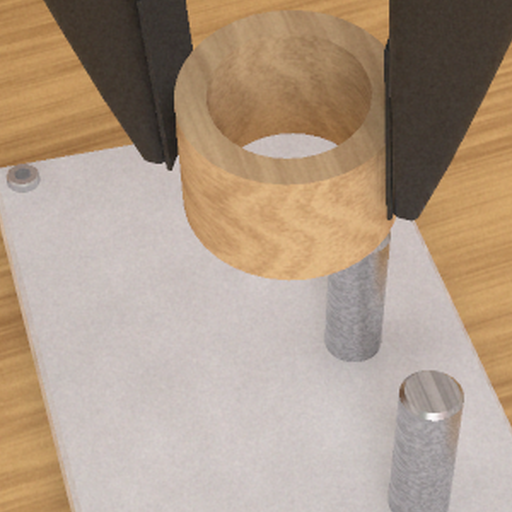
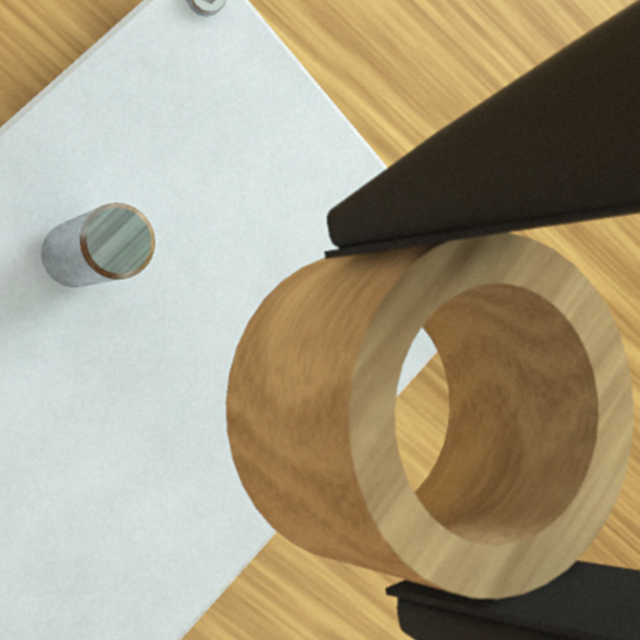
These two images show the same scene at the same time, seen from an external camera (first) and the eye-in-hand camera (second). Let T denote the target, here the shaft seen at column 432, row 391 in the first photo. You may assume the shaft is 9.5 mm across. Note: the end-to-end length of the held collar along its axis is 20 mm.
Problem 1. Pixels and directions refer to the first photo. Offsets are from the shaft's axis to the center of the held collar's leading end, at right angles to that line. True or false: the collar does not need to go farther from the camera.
False
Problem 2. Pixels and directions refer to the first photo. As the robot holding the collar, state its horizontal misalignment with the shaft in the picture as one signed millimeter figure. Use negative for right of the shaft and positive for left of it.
+21.6 mm
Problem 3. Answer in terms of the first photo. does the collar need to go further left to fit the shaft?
no
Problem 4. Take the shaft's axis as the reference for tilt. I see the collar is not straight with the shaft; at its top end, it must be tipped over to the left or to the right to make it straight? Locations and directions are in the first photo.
It must be tipped to the right.
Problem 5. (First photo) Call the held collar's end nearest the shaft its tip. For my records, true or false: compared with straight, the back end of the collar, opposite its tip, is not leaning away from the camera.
True
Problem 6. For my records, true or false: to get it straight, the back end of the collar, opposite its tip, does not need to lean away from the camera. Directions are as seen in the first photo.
False
